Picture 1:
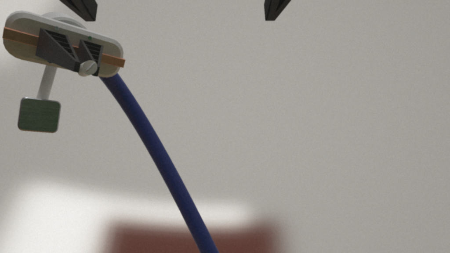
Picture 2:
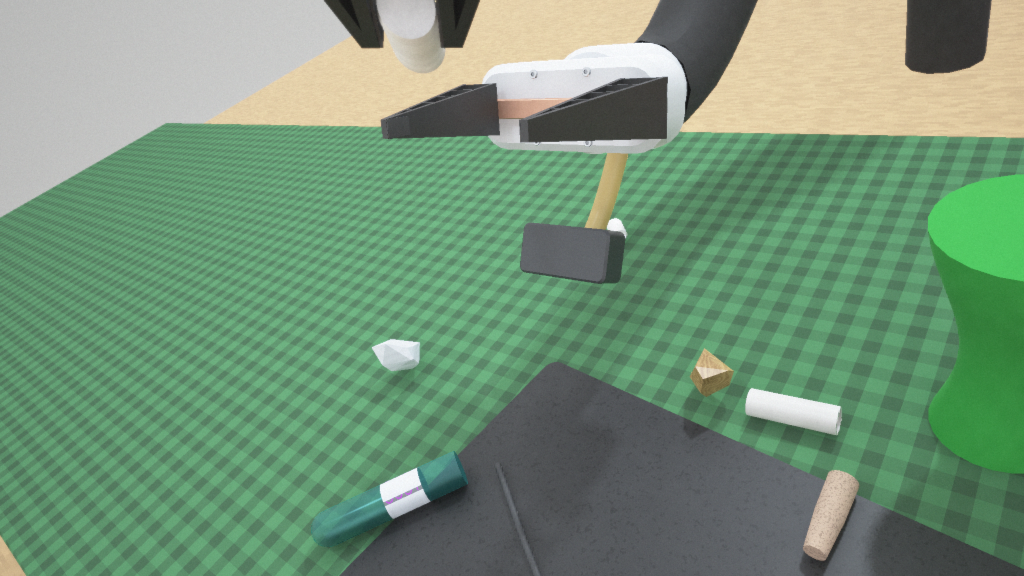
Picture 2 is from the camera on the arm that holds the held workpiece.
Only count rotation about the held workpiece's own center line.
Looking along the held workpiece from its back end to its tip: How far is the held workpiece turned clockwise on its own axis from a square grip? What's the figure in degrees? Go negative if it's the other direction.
-31

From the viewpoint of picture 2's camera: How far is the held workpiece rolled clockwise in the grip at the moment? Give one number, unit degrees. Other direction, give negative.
-31
